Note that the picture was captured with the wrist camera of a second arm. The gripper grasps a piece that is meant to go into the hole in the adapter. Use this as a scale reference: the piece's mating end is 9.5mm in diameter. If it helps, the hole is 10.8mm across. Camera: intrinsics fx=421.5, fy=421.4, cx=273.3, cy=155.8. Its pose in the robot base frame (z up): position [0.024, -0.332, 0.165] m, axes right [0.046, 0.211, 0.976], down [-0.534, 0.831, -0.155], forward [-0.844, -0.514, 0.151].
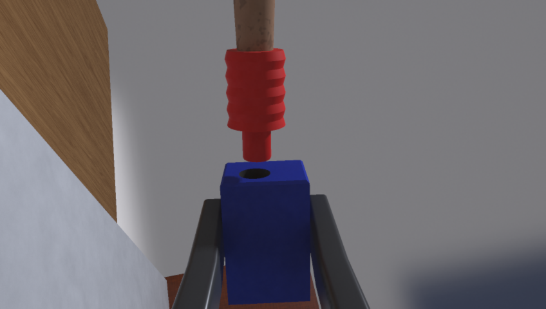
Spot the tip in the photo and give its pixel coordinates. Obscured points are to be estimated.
(257, 157)
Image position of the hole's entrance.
(254, 173)
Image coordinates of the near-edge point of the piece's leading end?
(257, 162)
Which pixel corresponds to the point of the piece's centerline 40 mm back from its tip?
(254, 32)
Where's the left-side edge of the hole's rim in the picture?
(238, 174)
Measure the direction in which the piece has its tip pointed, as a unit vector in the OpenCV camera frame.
[0.00, 0.95, 0.32]
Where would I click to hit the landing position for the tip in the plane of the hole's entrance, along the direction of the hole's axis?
(257, 174)
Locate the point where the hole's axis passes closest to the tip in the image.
(253, 156)
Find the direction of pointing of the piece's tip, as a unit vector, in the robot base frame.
[-0.78, 0.62, -0.09]
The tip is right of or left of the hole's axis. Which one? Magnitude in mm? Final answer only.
Right, 1.0 mm
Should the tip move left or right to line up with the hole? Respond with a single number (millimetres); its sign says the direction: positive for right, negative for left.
-1.0
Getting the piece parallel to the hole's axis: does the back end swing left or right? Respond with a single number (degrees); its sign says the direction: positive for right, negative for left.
-1
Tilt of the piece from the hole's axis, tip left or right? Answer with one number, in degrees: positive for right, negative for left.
-1
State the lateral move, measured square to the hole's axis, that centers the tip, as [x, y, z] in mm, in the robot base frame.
[-0.8, -1.0, -0.9]
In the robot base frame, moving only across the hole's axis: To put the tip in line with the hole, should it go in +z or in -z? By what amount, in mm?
-z, 0.9 mm
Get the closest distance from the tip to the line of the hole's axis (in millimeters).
1.6 mm
